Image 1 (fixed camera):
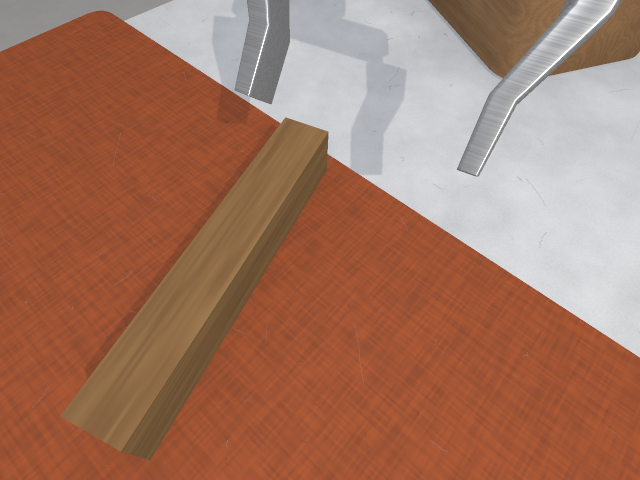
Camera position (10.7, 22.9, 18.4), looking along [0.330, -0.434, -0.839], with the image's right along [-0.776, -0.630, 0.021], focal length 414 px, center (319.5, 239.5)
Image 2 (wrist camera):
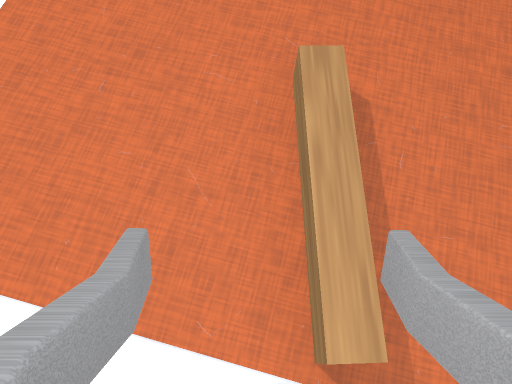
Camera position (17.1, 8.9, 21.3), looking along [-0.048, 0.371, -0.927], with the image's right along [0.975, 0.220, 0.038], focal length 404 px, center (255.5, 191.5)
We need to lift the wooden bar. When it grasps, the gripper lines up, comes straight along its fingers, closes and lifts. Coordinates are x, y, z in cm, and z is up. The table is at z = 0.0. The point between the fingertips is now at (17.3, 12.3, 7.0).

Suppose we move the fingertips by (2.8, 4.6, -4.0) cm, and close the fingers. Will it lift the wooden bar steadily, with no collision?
Yes

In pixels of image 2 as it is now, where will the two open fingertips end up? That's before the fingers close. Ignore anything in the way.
(252, 196) and (422, 198)

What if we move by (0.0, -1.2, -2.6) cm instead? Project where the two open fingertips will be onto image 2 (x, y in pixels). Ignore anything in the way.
(154, 297) and (360, 298)

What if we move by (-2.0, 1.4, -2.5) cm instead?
(128, 226) and (324, 227)

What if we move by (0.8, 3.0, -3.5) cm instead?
(202, 213) and (382, 215)

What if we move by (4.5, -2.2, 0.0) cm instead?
(260, 350) and (509, 350)
